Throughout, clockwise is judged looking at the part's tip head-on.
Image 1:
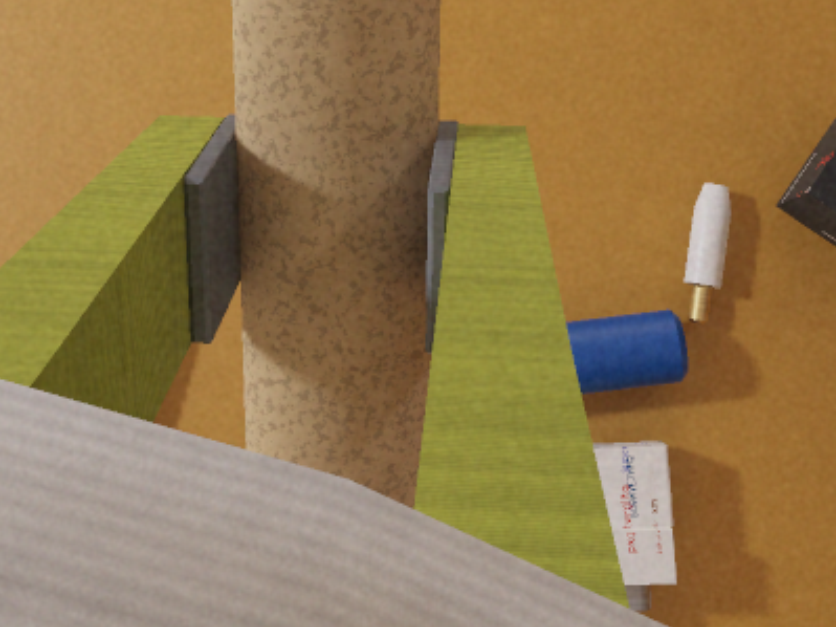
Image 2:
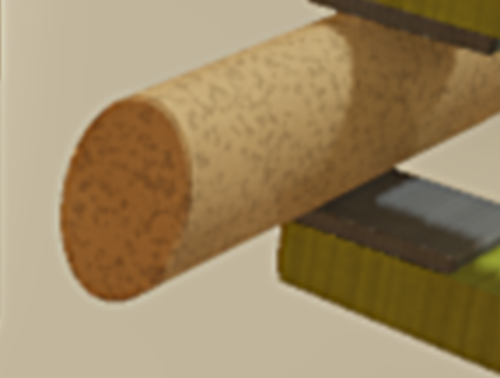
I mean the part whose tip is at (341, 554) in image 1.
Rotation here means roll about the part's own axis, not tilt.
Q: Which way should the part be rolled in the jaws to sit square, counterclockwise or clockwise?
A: Counterclockwise
